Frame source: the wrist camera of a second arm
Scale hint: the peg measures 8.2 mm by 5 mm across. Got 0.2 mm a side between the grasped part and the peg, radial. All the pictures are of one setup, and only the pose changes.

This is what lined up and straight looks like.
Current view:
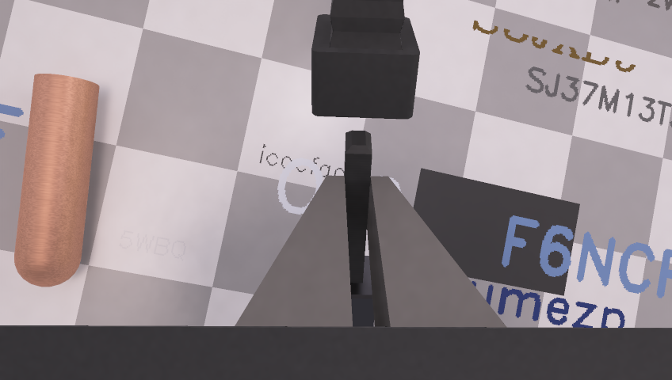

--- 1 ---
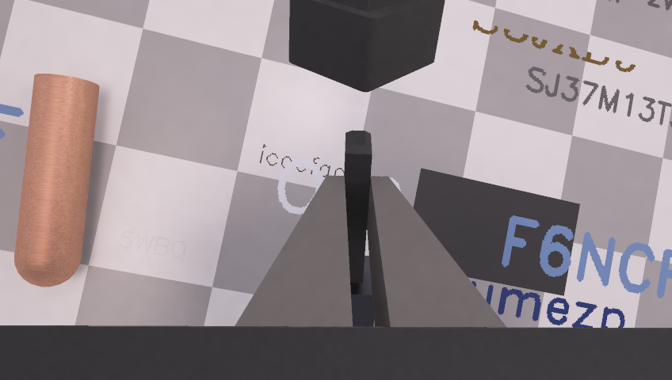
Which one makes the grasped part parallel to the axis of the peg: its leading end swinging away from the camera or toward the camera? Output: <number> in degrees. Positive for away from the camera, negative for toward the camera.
0
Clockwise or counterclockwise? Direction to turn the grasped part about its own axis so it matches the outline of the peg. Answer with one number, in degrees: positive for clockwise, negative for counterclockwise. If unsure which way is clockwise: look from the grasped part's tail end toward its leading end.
-39
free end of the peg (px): x=358, y=137
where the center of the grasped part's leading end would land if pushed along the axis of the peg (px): x=358, y=145
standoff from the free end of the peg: 16.1 mm

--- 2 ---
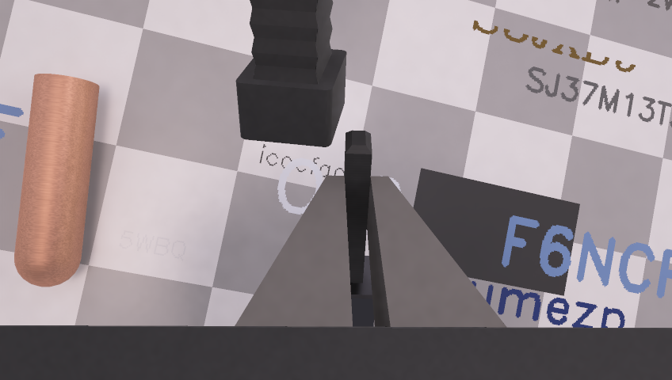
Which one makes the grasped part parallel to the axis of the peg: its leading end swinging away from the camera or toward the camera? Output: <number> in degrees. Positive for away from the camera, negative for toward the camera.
0
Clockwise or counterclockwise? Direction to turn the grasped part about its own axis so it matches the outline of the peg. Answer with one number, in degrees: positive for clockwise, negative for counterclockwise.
-7
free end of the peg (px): x=358, y=137
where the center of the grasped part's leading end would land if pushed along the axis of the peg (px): x=296, y=125
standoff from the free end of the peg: 1.2 mm

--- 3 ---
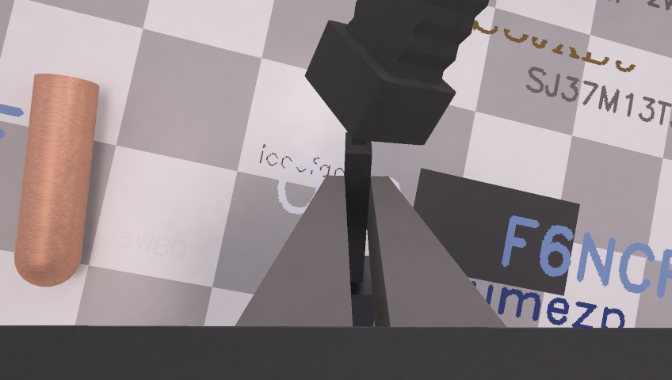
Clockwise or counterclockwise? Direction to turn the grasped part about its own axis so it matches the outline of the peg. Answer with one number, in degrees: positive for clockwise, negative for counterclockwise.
31
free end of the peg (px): x=358, y=137
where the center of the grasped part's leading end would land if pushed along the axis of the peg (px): x=361, y=141
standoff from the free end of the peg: 6.5 mm

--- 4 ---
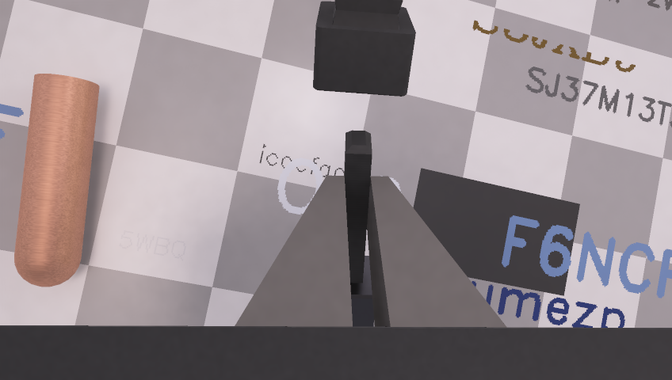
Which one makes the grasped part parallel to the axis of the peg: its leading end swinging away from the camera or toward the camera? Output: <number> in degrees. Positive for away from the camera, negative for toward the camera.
3
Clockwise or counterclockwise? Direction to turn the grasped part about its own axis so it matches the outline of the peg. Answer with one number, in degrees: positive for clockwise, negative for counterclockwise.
0
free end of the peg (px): x=358, y=137
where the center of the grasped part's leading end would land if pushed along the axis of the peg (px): x=356, y=118
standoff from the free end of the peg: 9.4 mm
